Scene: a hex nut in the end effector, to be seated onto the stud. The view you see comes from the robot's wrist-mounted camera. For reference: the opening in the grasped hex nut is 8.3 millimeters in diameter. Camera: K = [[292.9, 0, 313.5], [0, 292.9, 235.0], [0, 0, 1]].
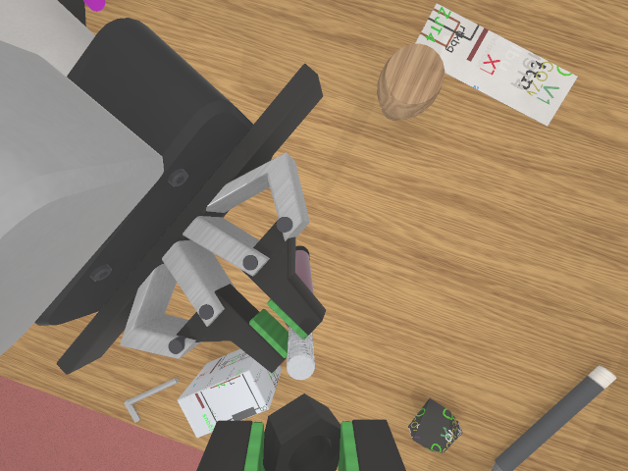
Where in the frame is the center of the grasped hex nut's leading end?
(294, 428)

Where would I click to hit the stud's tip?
(300, 368)

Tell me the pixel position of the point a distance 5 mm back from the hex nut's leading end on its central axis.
(306, 449)

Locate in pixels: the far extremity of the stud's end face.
(300, 380)

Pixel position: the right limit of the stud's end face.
(314, 368)

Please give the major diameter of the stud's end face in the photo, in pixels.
28 px

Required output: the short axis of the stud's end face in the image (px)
25 px

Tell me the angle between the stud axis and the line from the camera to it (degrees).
36°

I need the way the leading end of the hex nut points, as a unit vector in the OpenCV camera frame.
[-0.46, -0.17, 0.87]

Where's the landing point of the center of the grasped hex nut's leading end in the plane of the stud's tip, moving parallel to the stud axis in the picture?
(296, 354)

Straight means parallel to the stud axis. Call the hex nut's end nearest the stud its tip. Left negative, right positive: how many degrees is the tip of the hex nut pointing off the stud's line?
-24°

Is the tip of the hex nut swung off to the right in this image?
No.

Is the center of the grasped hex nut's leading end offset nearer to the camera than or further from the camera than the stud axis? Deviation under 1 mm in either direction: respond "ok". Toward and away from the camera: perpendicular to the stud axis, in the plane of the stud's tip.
Nearer

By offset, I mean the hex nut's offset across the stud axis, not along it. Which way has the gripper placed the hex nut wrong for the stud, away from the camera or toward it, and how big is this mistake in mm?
Toward the camera, 4 mm.
